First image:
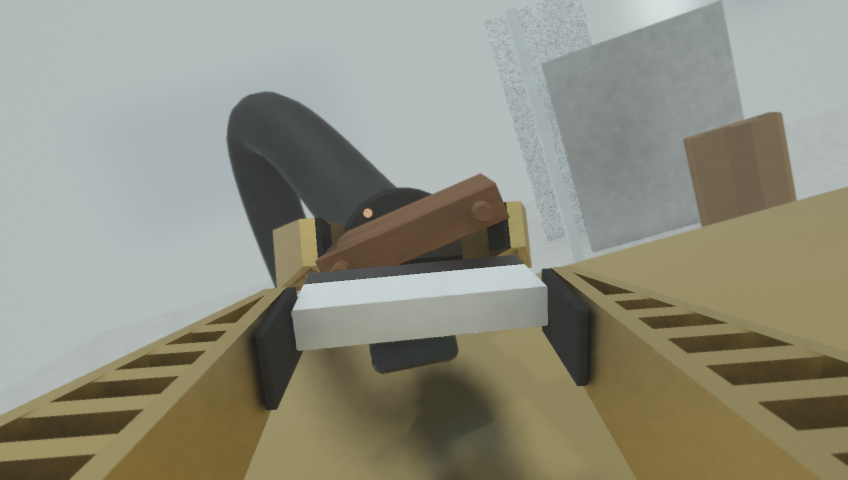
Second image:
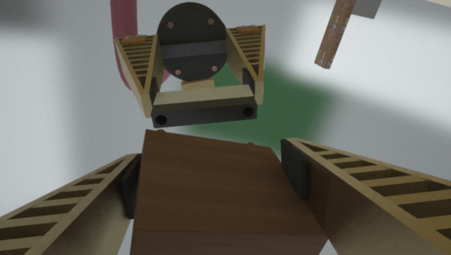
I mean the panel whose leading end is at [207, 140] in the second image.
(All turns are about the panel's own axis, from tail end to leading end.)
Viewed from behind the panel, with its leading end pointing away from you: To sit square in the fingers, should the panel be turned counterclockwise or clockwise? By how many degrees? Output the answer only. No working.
Counterclockwise, 20 degrees

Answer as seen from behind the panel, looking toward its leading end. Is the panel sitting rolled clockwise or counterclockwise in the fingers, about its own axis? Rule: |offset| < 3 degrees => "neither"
Clockwise

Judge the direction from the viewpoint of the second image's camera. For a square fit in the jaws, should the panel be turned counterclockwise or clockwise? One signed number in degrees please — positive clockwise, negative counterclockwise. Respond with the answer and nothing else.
-20

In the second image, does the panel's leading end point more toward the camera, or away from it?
Away

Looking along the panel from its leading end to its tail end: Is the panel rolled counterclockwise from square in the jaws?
Yes

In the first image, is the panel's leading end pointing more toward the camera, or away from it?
Toward
